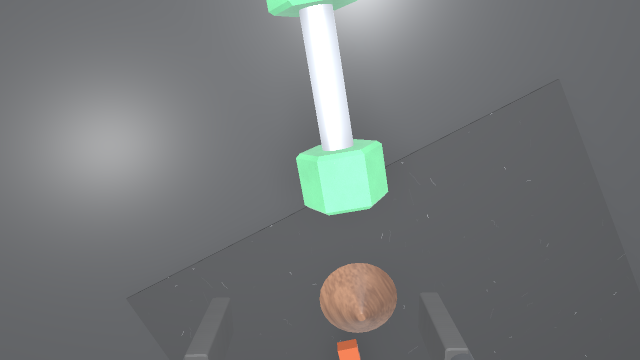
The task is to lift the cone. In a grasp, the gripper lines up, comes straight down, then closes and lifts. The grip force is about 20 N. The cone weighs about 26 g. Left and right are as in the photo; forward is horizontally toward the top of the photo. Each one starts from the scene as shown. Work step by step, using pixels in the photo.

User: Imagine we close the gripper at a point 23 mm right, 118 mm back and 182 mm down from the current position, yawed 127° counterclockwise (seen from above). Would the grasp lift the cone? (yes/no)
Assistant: Open fingertips: (322, 290) and (372, 345)
Their height above the table: 18 mm
Way in: clear.
The fingers overlap it by 9 mm from their tips.
They meet a corner or a slope.
That's too steep for friction to hold.
Answer: no

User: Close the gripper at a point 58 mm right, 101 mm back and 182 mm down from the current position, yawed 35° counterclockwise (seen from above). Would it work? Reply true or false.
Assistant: Open fingertips: (356, 322) and (423, 278)
Their height above the table: 17 mm
Way in: a finger hits the cone at (352, 321).
Answer: false
